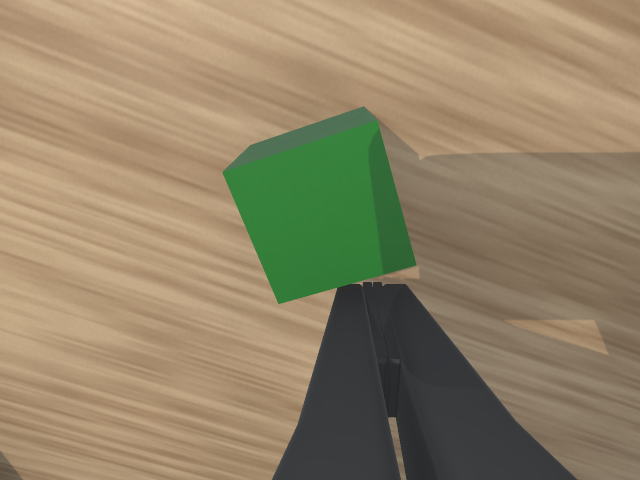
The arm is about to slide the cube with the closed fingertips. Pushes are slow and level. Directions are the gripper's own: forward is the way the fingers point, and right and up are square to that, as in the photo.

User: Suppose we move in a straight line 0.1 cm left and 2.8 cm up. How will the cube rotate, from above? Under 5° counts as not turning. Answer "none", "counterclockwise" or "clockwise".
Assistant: counterclockwise

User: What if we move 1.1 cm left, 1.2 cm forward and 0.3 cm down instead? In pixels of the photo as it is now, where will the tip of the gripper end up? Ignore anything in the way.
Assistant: (326, 291)
